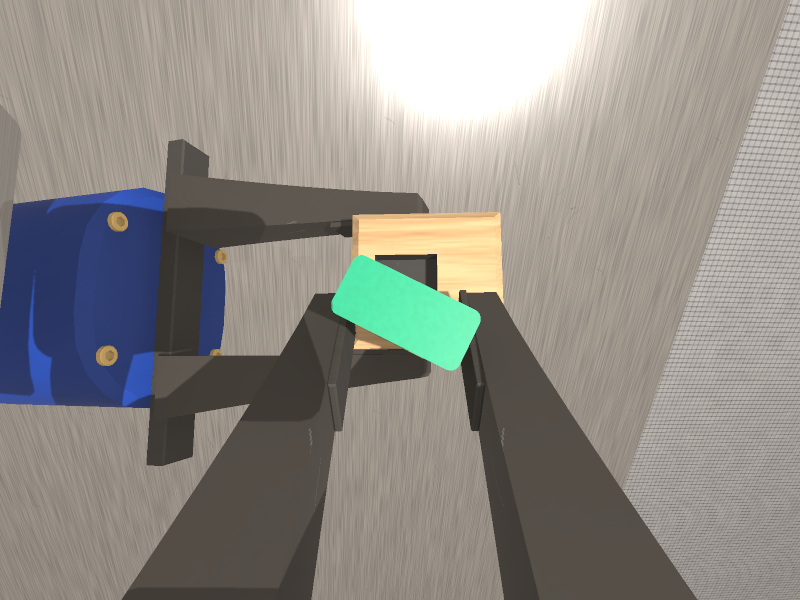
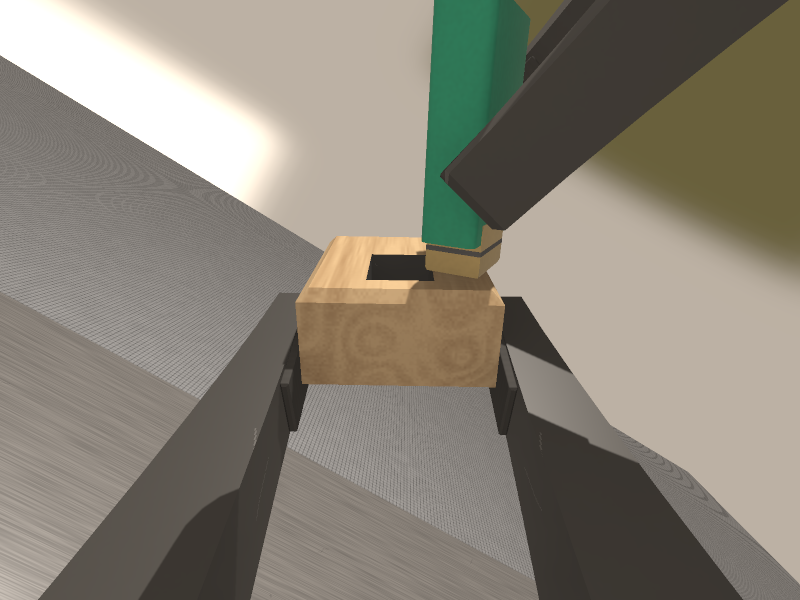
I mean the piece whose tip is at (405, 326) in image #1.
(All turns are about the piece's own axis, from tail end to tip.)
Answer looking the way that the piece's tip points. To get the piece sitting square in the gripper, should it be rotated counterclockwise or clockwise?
counterclockwise
